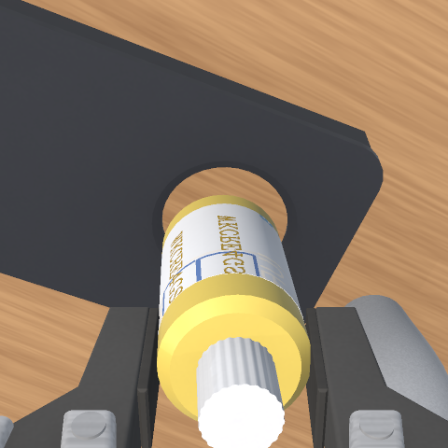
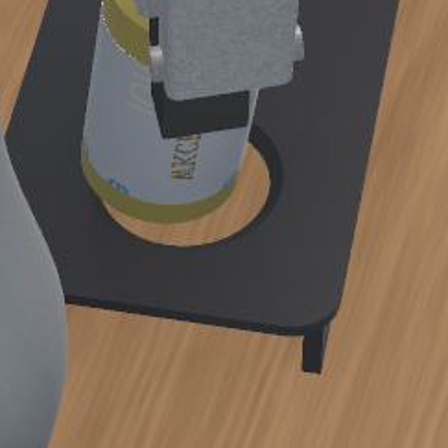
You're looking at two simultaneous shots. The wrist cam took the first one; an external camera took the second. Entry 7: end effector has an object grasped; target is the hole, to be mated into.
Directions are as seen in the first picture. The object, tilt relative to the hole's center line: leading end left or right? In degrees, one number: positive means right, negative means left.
-4
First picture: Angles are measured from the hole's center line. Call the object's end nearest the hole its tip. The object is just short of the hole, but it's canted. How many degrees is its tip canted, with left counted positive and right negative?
+4°
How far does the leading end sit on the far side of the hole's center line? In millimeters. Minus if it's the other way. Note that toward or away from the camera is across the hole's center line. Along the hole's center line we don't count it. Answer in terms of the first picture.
3.8
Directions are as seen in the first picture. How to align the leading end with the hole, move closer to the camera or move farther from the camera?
Closer
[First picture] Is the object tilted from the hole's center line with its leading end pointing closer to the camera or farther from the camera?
Farther
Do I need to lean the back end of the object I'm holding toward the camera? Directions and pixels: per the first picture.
No.
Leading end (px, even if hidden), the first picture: (221, 245)
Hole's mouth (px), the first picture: (224, 226)
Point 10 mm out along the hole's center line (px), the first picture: (224, 252)
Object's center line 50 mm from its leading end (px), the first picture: (238, 390)
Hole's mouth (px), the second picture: (184, 174)
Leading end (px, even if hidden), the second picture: (159, 167)
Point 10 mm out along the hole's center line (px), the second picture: (183, 131)
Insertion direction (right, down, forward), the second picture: [0.03, 0.64, 0.76]
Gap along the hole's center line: 1.6 mm
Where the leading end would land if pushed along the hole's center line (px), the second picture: (159, 174)
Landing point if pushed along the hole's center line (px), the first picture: (221, 241)
